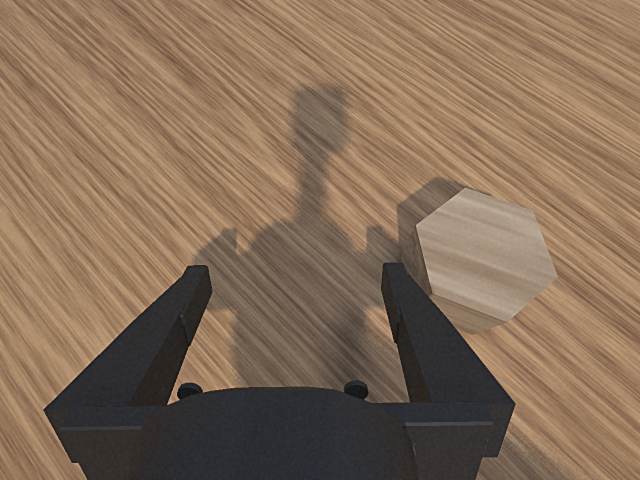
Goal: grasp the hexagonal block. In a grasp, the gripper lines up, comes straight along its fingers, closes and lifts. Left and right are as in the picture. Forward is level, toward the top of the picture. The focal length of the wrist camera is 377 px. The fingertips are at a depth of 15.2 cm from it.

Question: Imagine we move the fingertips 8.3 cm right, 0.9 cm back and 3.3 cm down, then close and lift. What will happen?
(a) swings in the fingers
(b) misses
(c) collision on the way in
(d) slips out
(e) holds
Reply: d

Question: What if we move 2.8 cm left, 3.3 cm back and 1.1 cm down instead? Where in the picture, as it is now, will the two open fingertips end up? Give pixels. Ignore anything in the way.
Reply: [138, 367] and [311, 365]

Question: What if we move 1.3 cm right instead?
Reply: [241, 279] and [412, 276]
